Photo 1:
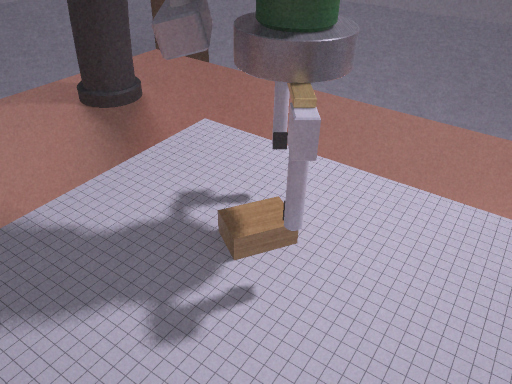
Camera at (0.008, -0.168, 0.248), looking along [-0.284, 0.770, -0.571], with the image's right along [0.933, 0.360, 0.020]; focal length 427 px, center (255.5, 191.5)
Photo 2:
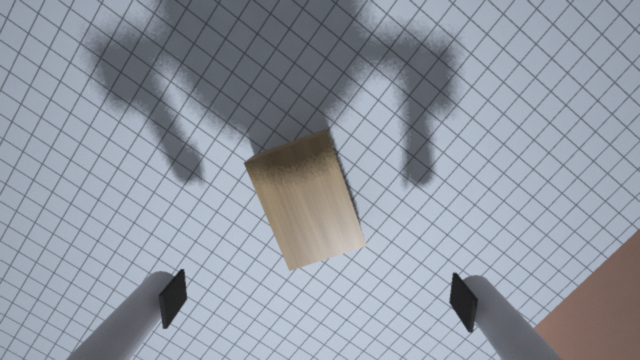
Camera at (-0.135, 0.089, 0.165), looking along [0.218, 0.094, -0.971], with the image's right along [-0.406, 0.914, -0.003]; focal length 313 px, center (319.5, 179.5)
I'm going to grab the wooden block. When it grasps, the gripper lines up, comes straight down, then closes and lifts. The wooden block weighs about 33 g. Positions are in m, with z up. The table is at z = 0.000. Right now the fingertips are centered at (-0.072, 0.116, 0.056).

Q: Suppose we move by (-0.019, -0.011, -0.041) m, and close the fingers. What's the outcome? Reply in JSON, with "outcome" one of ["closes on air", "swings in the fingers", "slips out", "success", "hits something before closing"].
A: {"outcome": "success"}
